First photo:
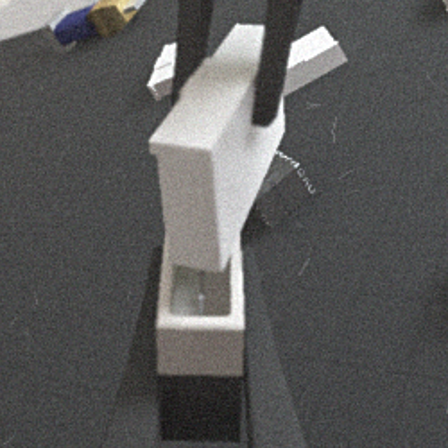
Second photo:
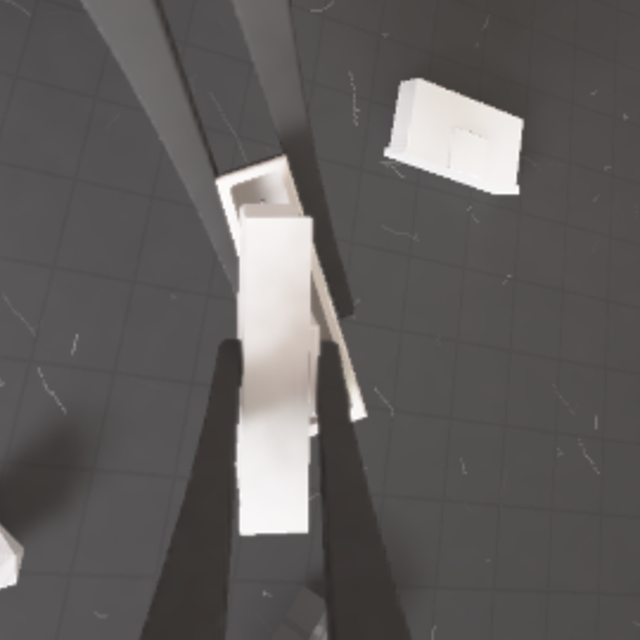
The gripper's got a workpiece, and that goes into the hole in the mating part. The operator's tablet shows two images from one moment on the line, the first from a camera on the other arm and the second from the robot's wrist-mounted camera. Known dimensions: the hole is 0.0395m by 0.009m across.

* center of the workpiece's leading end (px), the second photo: x=264, y=329
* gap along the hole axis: 3 mm
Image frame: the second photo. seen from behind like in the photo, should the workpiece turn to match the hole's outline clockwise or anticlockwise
anticlockwise
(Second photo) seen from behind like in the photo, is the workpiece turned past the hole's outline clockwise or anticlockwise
clockwise
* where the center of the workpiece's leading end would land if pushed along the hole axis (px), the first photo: x=233, y=204
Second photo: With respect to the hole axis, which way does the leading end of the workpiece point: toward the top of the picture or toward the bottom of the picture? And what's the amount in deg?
2.4 deg up
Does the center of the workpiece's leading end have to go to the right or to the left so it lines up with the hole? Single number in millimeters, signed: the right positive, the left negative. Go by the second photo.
4
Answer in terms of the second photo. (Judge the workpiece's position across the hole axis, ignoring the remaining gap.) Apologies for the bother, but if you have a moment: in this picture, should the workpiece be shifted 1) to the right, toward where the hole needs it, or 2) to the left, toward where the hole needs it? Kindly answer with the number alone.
1
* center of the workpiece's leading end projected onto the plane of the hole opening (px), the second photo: x=265, y=324
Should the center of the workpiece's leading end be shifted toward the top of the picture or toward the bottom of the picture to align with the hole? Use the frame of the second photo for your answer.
up
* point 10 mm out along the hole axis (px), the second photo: x=290, y=308
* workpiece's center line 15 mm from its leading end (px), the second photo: x=272, y=358
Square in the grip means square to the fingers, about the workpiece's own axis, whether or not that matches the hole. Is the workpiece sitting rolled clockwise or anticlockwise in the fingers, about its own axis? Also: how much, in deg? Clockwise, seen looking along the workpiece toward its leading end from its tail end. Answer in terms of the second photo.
0.1 deg clockwise
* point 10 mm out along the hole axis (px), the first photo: x=203, y=168
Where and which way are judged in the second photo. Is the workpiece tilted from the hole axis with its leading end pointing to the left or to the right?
left
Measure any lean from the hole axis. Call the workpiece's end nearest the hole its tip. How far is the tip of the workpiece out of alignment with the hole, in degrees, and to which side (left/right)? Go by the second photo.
5.4 degrees, left
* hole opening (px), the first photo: x=203, y=216
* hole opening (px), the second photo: x=289, y=295
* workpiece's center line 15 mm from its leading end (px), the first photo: x=228, y=110
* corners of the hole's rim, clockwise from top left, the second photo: x=227, y=186, x=279, y=169, x=354, y=409, x=301, y=428
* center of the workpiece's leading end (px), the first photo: x=234, y=188
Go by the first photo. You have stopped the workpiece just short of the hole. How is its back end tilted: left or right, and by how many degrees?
Left, 4.4°
